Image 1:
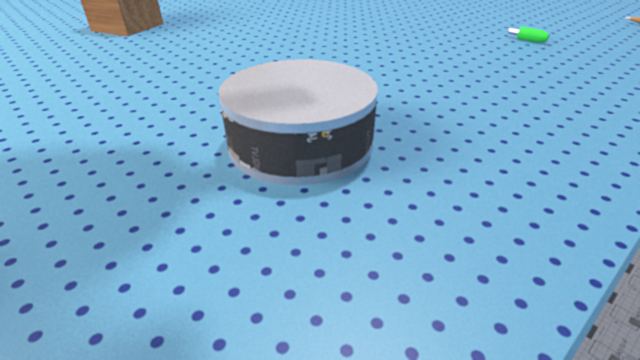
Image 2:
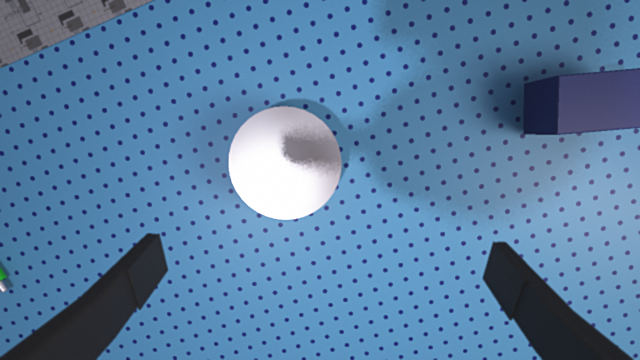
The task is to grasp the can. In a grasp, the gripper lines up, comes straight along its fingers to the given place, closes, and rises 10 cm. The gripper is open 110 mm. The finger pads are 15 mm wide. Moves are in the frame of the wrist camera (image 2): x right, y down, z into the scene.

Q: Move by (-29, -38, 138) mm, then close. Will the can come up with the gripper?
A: Yes.

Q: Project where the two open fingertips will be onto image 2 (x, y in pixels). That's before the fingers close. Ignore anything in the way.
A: (216, 163) and (355, 165)

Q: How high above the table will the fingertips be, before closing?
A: 24 mm

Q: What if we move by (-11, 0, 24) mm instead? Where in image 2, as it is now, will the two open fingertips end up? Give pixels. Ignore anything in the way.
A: (167, 238) and (429, 245)

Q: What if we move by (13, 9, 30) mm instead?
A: (227, 257) and (478, 263)
